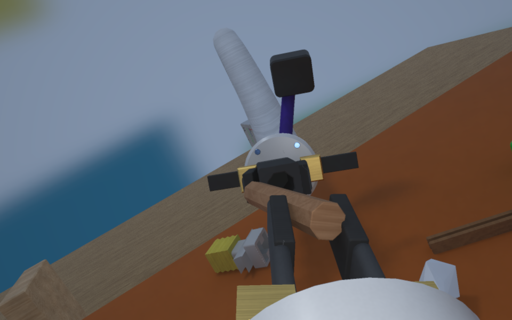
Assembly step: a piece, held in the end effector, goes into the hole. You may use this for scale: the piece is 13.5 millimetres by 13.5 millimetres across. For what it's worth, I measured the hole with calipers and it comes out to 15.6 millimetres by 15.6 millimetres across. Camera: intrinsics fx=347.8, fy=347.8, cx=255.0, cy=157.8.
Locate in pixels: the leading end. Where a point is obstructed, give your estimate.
[254, 192]
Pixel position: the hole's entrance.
[281, 185]
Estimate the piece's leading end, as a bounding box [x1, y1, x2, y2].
[243, 181, 265, 204]
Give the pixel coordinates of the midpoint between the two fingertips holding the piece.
[306, 214]
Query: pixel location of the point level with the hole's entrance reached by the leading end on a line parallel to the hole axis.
[254, 191]
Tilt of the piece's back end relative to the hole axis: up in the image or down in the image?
up
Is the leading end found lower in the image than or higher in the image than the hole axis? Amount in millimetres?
4 mm lower
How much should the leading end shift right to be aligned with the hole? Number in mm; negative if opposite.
17
